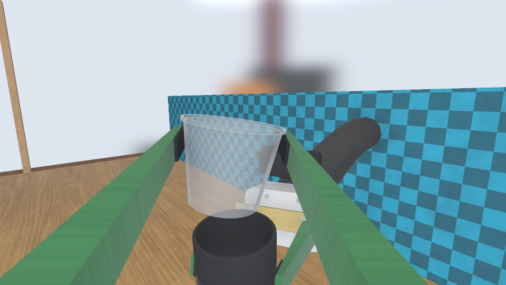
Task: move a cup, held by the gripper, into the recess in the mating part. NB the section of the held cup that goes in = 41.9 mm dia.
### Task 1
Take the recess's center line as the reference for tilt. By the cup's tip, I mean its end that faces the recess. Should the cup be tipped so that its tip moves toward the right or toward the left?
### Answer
Its tip should move toward the right.
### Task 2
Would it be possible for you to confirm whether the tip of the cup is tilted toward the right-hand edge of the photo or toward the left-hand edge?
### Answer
It is tilted toward the left-hand edge.
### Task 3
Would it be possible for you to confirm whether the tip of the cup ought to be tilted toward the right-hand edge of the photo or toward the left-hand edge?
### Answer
It ought to be tilted toward the right-hand edge.
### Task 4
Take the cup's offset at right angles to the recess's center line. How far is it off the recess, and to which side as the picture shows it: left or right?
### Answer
5 mm to the left
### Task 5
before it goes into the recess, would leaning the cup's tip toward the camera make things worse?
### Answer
yes
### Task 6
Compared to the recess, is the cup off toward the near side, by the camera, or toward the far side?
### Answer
Toward the far side, 8 mm.
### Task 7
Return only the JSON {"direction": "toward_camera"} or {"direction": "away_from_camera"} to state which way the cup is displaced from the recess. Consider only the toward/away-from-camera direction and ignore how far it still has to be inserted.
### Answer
{"direction": "away_from_camera"}
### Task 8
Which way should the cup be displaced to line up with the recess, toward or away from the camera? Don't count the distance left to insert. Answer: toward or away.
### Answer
toward
